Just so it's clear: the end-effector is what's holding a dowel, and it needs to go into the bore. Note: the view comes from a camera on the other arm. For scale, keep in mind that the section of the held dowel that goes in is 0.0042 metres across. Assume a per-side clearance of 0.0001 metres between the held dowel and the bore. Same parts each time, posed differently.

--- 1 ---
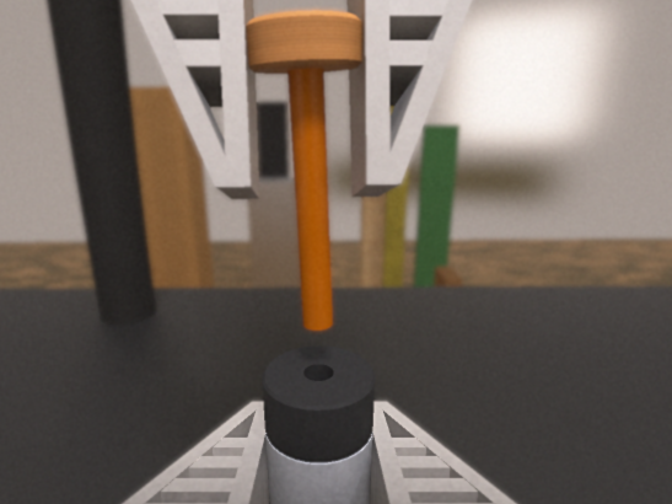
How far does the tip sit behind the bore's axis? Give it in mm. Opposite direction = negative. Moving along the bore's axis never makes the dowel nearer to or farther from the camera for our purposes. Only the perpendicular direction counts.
0
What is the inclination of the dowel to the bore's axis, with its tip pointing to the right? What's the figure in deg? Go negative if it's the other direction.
2
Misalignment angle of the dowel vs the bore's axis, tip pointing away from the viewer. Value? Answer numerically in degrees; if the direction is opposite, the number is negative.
0
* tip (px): (318, 323)
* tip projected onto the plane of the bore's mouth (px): (318, 372)
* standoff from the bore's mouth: 8 mm

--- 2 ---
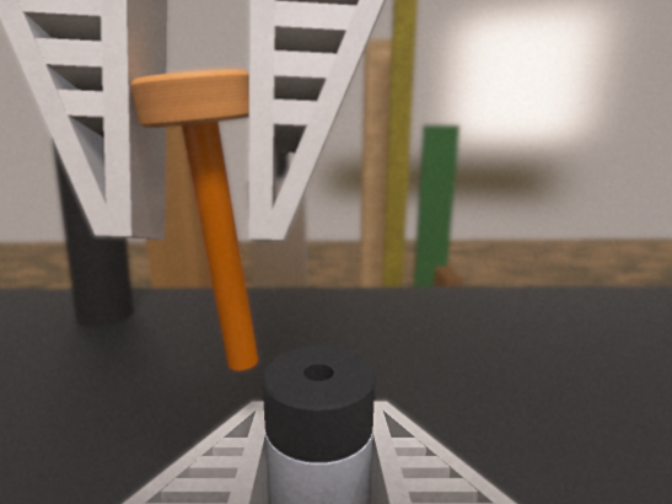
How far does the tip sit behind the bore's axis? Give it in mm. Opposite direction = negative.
0
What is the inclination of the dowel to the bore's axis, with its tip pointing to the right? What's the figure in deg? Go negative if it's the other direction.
5
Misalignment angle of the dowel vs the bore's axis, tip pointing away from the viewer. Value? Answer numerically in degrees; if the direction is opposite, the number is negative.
1
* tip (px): (243, 361)
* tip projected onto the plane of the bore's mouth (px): (244, 377)
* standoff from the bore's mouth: 3 mm

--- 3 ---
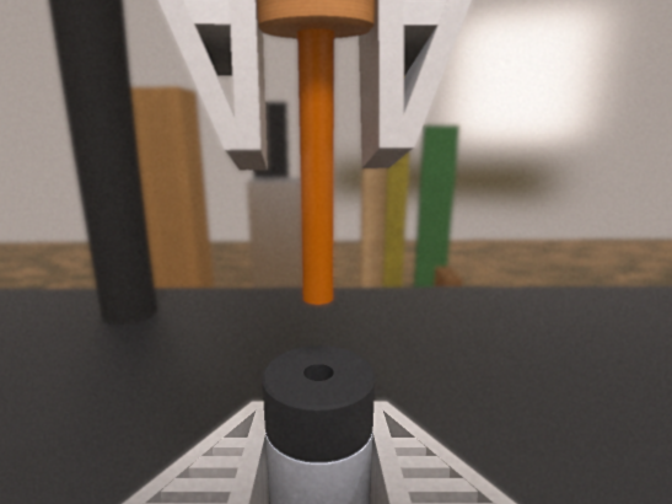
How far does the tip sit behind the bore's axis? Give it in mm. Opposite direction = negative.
0
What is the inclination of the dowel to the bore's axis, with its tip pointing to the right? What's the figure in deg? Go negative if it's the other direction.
0
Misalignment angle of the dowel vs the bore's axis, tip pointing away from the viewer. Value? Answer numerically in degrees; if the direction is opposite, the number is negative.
0
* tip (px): (318, 298)
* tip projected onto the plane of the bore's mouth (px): (318, 372)
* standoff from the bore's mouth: 12 mm

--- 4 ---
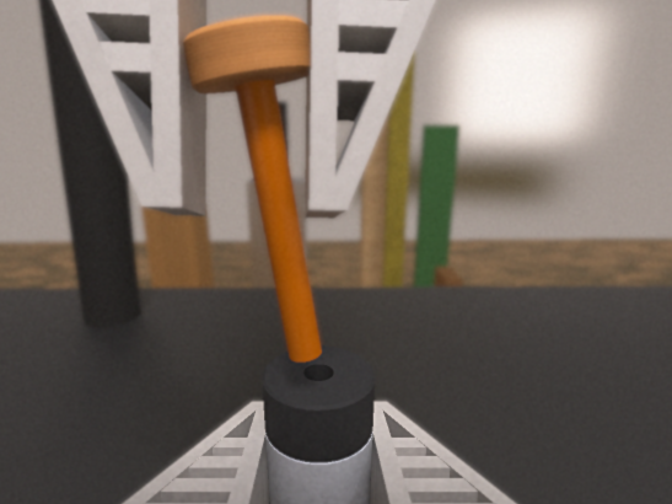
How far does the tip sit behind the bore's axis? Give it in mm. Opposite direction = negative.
-6
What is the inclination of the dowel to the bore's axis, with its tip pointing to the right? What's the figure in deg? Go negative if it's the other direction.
9
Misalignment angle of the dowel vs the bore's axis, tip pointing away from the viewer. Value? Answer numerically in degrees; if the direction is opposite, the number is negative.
-2
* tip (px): (305, 353)
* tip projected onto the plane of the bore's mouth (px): (306, 397)
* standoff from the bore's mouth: 7 mm

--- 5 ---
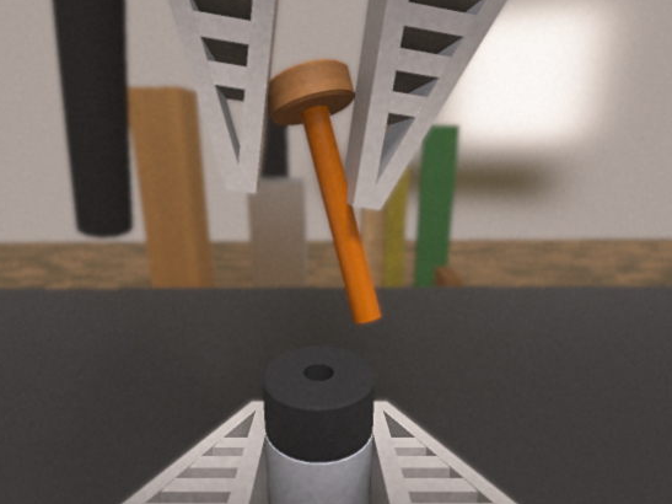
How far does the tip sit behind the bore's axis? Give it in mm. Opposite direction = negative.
6
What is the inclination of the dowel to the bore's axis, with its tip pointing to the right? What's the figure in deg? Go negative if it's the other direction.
15
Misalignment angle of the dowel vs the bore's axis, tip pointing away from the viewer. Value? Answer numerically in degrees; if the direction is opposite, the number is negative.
-15
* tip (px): (367, 319)
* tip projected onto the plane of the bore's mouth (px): (366, 352)
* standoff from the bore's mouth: 6 mm

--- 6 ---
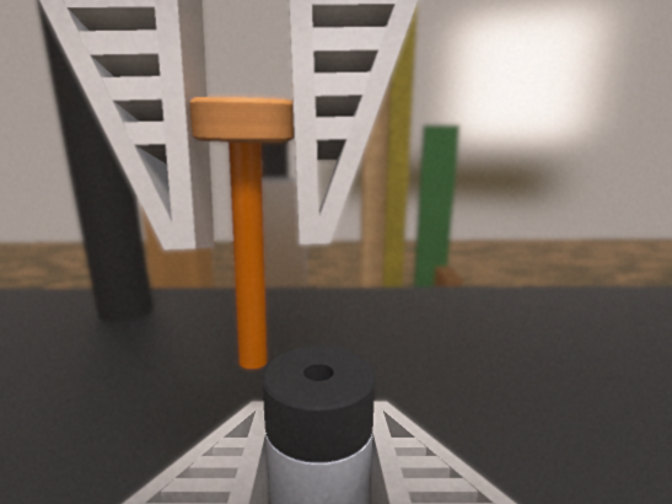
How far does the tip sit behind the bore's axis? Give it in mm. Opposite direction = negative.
4
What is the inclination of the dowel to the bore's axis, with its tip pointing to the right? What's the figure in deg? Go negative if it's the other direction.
-1
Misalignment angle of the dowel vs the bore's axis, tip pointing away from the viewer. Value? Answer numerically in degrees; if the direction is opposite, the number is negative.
-1
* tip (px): (253, 361)
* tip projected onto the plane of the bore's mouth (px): (253, 362)
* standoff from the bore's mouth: 0 mm
